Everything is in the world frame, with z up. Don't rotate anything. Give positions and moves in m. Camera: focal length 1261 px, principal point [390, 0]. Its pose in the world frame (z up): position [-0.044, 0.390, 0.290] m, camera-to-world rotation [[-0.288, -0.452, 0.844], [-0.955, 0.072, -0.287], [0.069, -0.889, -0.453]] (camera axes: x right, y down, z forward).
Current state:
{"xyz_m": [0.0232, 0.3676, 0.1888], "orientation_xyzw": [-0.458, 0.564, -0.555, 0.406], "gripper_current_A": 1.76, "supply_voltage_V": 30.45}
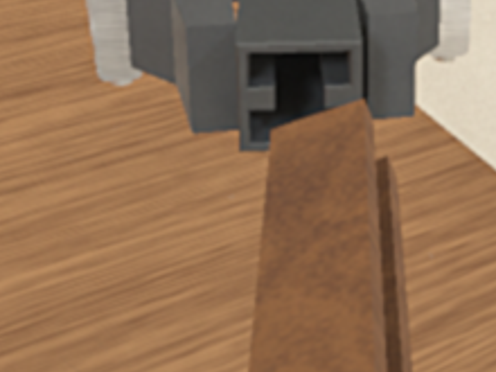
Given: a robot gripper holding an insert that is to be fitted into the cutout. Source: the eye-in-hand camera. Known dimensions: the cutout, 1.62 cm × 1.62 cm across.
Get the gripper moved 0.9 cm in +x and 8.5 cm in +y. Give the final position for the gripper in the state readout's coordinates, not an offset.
[0.0322, 0.4526, 0.1888]
